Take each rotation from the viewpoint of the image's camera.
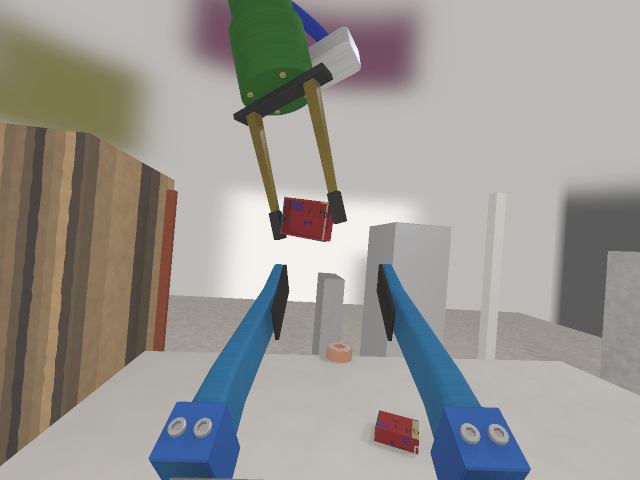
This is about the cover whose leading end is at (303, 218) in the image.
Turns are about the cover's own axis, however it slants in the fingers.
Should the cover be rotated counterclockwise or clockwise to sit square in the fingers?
counterclockwise

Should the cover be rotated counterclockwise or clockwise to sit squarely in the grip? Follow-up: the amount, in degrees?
counterclockwise, 22°
